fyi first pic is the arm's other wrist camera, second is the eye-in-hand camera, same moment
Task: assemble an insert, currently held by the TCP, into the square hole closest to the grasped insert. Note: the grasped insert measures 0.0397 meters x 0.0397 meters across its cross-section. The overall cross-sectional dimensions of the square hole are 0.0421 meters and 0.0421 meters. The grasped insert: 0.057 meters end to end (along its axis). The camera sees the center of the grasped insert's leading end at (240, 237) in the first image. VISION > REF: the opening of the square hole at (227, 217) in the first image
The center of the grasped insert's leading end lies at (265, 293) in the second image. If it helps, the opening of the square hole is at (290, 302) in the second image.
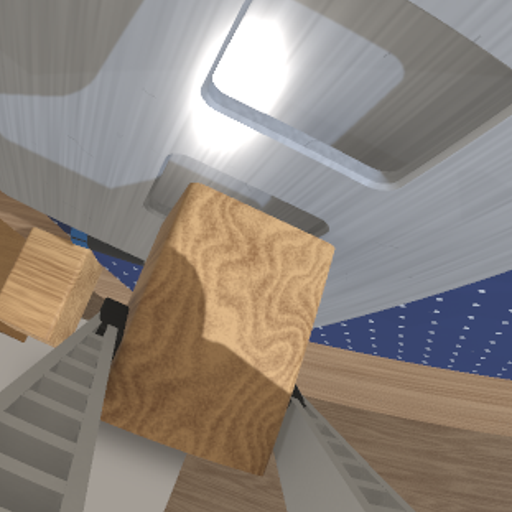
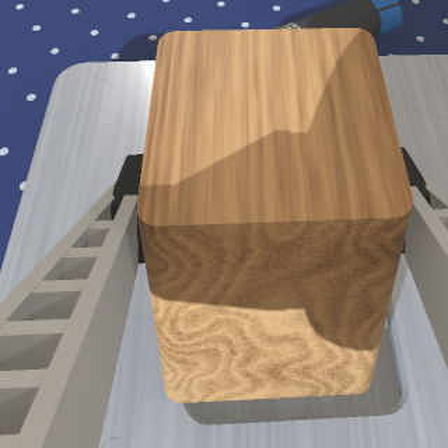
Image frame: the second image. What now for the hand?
Move the insert 5.3 mm right. Then slide it straight in.
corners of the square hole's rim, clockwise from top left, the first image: (173, 151), (331, 226), (267, 264), (144, 209)
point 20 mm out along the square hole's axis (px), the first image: (202, 284)
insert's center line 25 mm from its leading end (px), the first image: (209, 323)
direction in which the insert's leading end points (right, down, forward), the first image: [0.34, -0.83, 0.44]
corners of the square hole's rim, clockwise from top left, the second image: (195, 217), (370, 211), (407, 408), (186, 420)
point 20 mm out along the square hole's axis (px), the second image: (294, 250)
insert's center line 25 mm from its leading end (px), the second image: (268, 224)
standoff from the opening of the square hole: 3.7 mm
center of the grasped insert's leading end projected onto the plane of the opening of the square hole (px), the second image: (265, 302)
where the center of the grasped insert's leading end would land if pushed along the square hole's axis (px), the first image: (245, 225)
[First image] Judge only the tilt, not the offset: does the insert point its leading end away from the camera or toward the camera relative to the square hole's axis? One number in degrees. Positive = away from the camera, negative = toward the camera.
0
